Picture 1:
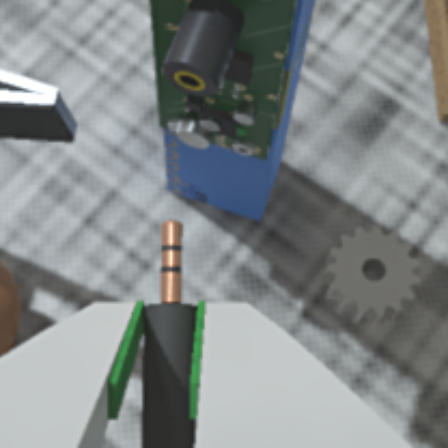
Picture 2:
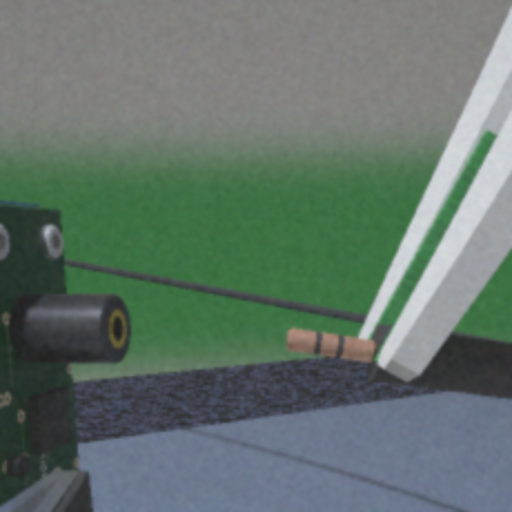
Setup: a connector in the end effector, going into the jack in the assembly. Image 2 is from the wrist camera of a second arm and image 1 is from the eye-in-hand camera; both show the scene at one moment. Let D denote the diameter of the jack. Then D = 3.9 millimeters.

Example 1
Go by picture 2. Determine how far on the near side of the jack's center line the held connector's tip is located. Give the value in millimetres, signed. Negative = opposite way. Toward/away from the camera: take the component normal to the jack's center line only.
-6

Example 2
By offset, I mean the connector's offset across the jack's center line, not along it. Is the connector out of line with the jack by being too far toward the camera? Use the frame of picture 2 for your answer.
No

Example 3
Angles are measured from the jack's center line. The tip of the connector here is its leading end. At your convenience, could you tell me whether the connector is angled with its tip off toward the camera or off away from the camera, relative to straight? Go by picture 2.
Toward

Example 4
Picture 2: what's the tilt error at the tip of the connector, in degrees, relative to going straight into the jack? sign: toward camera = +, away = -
+20°

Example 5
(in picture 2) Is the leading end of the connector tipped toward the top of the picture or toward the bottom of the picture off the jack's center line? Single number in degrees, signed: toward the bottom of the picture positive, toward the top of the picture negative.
-8
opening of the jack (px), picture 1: (189, 80)
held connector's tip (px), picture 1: (172, 221)
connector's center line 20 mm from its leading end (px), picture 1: (170, 343)
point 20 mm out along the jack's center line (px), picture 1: (149, 179)
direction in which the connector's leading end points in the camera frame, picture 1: [0.00, -0.97, 0.23]
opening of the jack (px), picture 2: (117, 329)
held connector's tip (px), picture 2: (286, 339)
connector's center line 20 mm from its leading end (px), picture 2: (411, 357)
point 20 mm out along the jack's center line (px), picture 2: (243, 330)
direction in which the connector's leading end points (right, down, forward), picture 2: [-0.98, -0.13, -0.16]
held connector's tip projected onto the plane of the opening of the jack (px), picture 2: (133, 337)
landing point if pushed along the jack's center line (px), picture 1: (220, 95)
